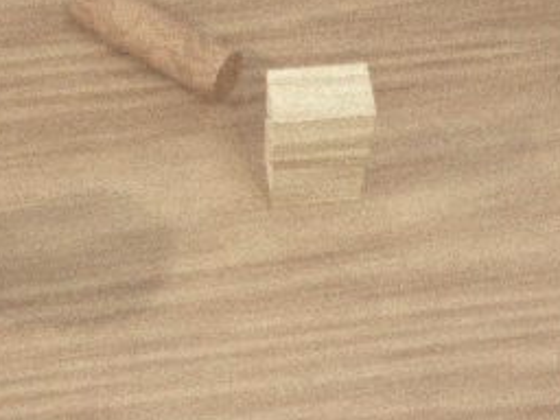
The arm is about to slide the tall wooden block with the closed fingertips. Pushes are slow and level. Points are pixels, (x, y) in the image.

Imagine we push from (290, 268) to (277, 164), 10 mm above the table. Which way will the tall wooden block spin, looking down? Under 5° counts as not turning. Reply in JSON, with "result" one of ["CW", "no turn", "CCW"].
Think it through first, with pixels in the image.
In the image, it goes mostly up.
The center of mass is at (315, 138). Projected to the push's height, it's at (312, 167).
The push's line passes left of the center of mass.
Pushing up, left of the center of mass, turns it clockwise.
Answer: {"result": "CW"}
